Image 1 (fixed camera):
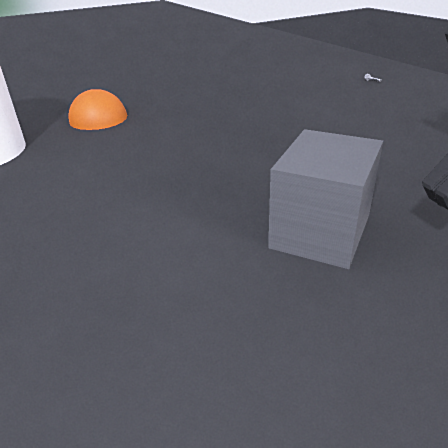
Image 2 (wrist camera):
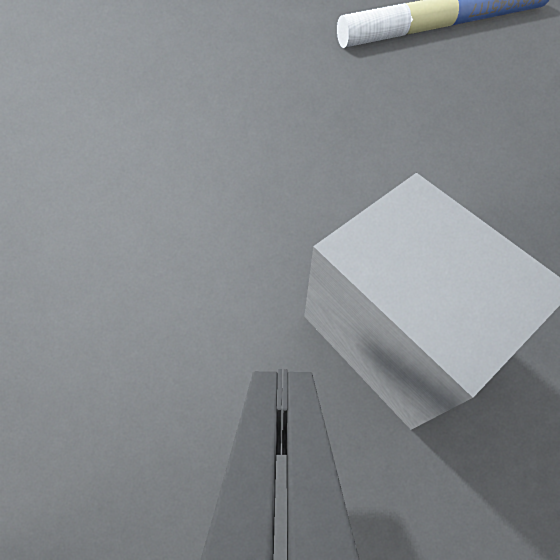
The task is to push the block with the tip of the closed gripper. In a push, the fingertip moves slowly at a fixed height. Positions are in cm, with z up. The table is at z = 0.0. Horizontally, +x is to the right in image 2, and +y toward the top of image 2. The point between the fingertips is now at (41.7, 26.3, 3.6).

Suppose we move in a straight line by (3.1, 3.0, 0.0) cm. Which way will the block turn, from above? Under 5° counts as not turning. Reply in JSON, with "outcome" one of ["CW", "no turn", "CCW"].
{"outcome": "CW"}

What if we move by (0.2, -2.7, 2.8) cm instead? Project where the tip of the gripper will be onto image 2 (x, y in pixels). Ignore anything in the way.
(298, 526)

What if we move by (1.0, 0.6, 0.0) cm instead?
(319, 367)

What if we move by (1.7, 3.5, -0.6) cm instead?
(337, 282)

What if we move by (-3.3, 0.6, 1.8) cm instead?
(130, 344)

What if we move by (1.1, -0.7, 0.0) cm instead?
(327, 419)

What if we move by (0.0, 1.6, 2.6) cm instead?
(282, 289)

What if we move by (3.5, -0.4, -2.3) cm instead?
(397, 424)
